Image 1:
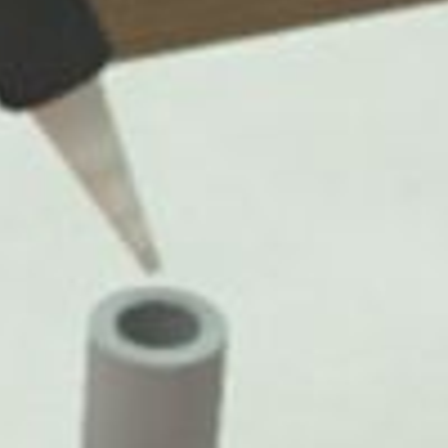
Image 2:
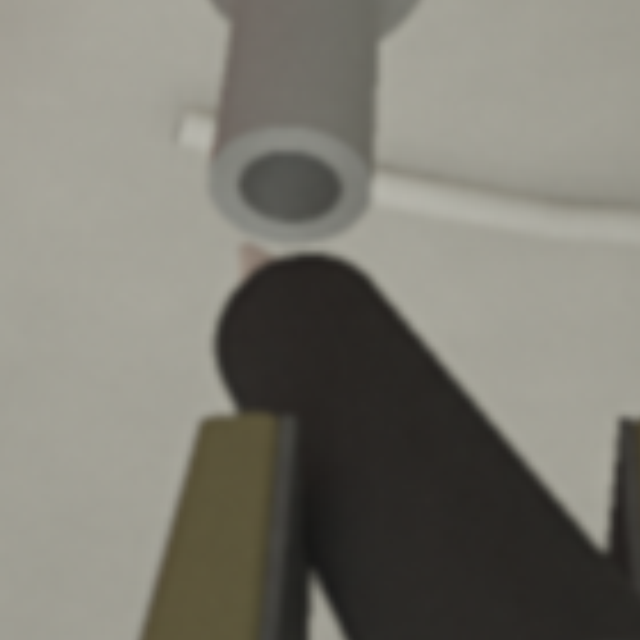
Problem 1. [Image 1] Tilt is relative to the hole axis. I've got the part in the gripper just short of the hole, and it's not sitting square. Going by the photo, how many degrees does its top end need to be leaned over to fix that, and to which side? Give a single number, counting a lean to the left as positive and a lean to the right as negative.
-30°
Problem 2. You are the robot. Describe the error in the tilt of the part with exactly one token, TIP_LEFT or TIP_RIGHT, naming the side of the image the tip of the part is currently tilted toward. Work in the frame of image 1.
TIP_RIGHT
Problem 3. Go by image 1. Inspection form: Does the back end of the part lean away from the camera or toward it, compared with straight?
The back end leans 18° away from the camera.
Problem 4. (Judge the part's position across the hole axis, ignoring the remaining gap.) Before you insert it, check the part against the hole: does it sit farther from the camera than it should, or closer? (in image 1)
Closer
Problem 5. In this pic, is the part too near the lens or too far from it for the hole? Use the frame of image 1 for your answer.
Too near
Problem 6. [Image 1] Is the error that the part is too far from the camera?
No
